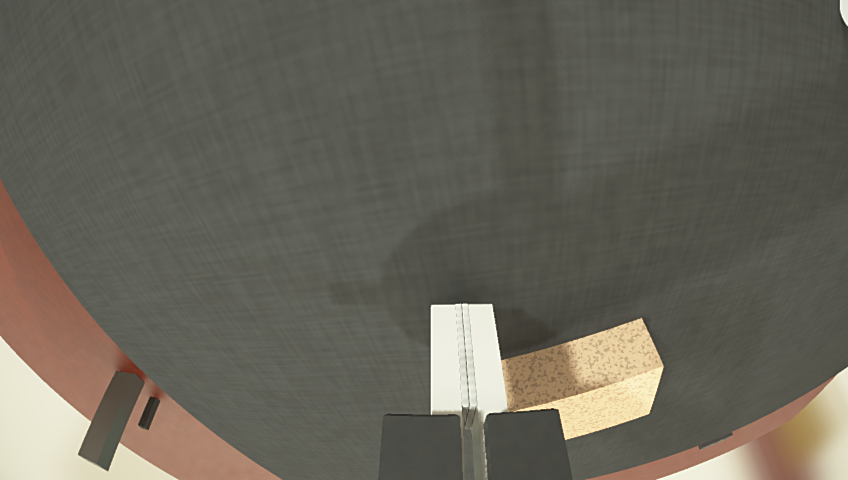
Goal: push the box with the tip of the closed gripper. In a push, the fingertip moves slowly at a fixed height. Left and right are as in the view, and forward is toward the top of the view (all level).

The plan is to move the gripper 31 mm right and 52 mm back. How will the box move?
It slides, and turns counterclockwise by about 30° (seen from above).
